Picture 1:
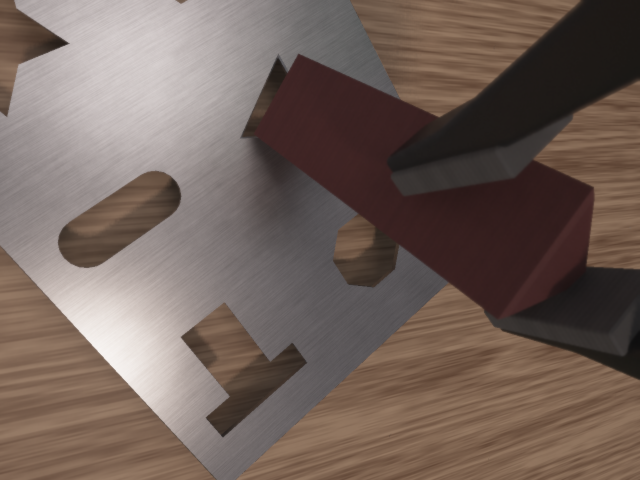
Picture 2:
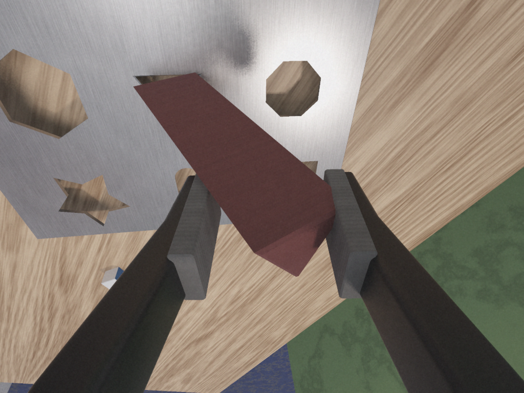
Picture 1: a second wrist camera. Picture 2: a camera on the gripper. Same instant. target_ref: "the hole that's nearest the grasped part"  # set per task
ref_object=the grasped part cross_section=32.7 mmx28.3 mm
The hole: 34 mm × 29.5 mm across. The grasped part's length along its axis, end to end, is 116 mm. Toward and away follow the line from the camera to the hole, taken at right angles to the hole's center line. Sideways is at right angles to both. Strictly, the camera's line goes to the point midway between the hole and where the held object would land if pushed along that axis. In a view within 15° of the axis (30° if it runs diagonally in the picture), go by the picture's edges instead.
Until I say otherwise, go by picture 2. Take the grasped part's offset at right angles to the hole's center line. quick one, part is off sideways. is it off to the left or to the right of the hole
to the left
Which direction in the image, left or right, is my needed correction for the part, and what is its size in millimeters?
Right, 0.7 mm
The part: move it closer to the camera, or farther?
Farther
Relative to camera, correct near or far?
Far
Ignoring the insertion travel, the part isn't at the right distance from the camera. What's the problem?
It's too close to the camera.
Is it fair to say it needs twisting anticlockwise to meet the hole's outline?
No
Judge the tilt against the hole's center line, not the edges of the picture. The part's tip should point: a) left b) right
b
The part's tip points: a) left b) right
a
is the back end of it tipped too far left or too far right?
right
